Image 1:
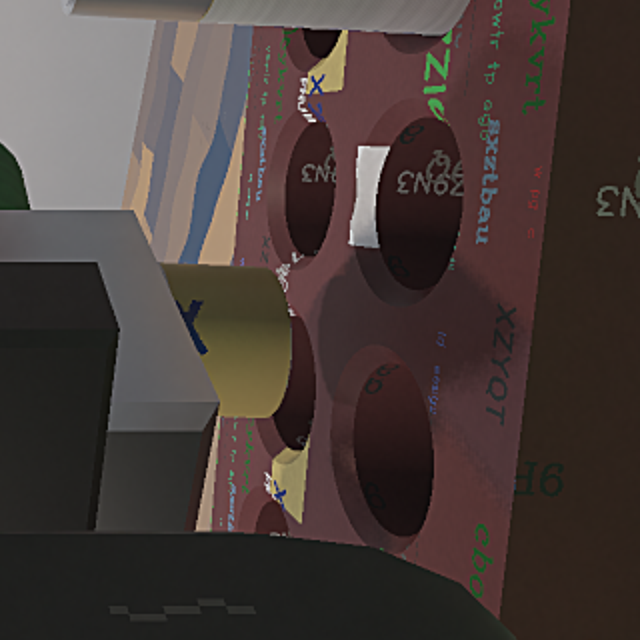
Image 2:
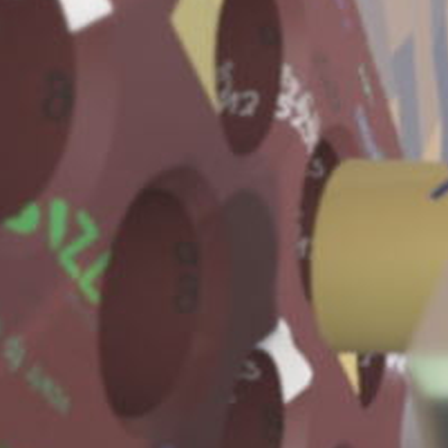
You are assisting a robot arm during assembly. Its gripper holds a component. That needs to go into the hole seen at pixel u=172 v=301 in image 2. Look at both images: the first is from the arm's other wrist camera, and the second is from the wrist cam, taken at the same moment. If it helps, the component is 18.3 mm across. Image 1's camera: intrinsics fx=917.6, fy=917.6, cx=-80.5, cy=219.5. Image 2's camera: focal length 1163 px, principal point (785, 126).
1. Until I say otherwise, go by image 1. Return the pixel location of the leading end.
(264, 341)
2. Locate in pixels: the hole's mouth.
(376, 447)
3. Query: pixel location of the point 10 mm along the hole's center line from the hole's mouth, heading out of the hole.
(286, 442)
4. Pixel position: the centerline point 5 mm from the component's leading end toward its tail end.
(223, 340)
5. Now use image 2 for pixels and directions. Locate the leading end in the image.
(343, 255)
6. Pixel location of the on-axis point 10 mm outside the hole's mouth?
(295, 305)
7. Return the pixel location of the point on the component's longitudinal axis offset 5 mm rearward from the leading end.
(396, 256)
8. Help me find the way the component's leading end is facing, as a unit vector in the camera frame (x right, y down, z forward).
[-1.00, -0.02, -0.04]
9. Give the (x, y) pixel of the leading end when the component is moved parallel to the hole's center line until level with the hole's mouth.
(244, 252)
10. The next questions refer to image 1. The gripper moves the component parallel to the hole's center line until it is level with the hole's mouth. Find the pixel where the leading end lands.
(340, 345)
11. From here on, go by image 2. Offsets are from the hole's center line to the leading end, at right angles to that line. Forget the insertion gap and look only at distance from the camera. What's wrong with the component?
Too far from the camera.
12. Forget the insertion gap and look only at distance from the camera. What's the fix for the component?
Move it toward the camera.
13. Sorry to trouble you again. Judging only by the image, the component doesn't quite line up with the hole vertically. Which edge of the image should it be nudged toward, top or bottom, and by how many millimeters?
Bottom, 4.5 mm
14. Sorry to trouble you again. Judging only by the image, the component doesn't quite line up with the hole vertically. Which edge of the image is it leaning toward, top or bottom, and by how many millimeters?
Top, 4.5 mm
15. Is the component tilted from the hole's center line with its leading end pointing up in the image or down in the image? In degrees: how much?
1° down
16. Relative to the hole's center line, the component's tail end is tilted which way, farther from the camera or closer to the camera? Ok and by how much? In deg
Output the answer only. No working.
0°
